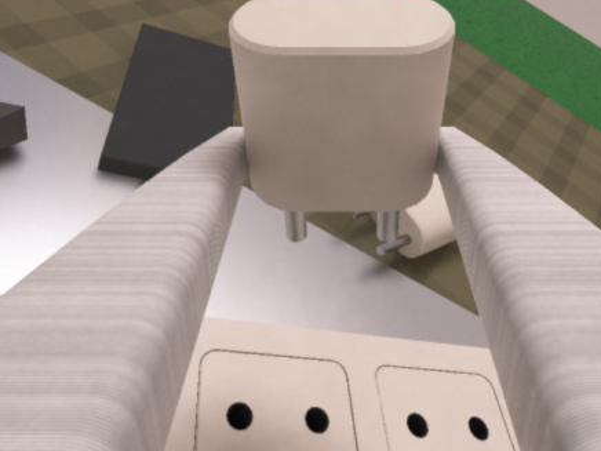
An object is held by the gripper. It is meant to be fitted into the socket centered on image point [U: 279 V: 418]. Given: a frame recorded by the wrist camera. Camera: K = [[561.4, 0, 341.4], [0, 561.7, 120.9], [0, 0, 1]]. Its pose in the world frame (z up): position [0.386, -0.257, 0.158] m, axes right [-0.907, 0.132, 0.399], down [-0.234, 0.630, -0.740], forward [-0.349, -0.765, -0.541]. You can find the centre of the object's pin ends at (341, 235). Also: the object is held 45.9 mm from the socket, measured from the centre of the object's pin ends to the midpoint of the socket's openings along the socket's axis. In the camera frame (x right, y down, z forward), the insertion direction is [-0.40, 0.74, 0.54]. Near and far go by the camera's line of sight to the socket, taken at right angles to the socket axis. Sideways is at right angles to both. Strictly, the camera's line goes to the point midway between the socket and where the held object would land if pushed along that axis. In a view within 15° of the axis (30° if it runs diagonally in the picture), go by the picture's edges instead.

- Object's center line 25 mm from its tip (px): (341, 147)
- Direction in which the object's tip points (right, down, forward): [0.00, 0.77, 0.64]
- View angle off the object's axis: 39°
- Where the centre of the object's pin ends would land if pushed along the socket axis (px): (269, 349)

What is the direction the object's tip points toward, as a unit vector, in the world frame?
[-0.40, 0.00, -0.92]

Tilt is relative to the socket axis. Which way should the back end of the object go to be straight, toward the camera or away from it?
Away from the camera, by 14°.

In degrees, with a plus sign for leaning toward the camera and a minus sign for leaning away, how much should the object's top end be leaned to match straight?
-14°

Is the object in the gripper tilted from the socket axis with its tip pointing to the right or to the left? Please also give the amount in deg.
Right, 19°

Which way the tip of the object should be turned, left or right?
It should be turned to the left.

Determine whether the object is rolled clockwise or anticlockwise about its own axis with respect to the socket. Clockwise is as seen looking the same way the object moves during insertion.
Clockwise

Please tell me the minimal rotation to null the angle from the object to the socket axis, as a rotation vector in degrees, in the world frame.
[0, -24, 0]

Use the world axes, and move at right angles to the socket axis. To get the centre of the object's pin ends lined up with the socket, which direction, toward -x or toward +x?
-x

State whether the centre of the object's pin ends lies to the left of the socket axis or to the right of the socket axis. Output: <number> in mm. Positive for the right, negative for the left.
-11

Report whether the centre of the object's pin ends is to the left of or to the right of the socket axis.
Left

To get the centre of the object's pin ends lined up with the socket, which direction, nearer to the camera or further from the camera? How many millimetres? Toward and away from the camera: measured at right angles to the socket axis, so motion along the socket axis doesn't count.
Nearer, 13 mm

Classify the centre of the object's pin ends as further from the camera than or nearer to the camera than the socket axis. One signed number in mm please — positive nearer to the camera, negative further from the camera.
-13

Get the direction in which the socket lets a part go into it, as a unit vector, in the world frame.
[0.00, 0.00, -1.00]
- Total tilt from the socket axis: 24°
